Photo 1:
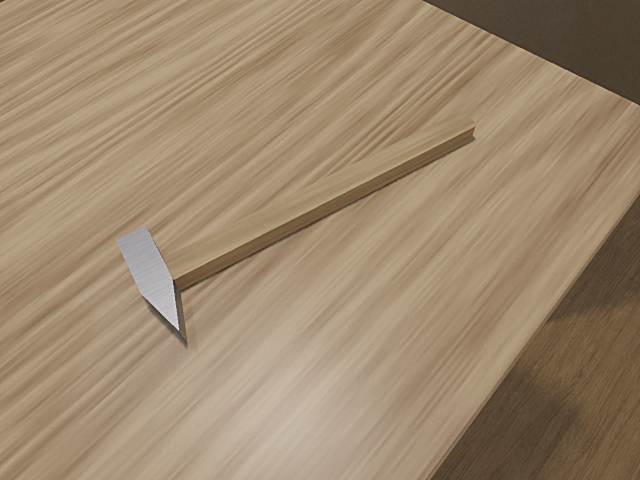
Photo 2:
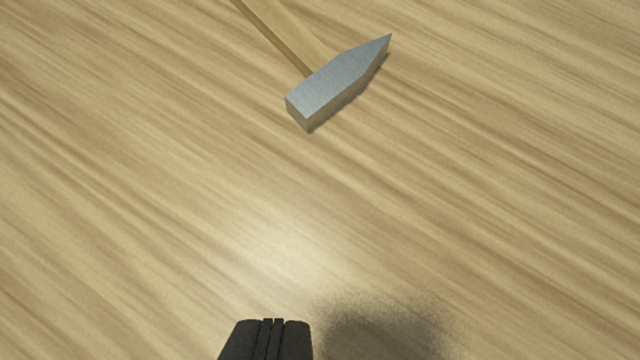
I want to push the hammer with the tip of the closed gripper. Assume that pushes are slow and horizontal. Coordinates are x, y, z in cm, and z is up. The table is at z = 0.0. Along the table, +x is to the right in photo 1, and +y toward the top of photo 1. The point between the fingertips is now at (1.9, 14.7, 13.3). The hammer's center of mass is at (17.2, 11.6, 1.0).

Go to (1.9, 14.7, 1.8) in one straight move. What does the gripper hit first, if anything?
Nothing
